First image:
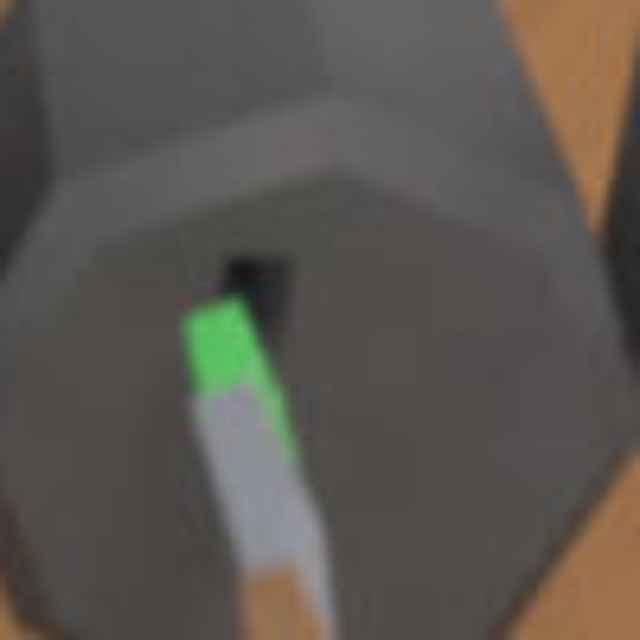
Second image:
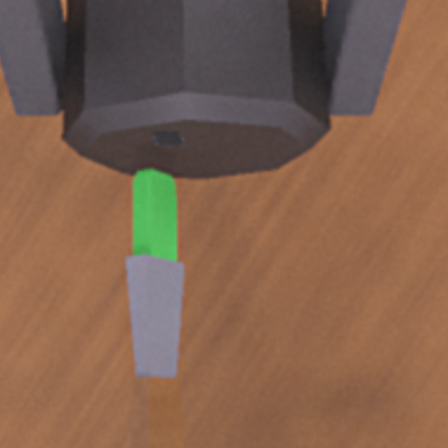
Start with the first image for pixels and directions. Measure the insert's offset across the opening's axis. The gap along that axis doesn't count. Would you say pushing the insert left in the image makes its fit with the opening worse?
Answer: Yes

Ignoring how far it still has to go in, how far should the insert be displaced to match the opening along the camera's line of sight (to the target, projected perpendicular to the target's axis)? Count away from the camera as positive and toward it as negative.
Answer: +1.2 mm

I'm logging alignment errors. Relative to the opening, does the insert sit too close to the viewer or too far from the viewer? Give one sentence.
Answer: It sits too close to the viewer.

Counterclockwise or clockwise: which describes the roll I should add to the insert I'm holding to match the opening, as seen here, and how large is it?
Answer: Clockwise, 27.6°.

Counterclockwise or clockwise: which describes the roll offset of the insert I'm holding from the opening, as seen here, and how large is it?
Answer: Counterclockwise, 27.6°.

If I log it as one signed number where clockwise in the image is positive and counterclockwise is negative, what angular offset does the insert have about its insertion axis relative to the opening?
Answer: -27.6°
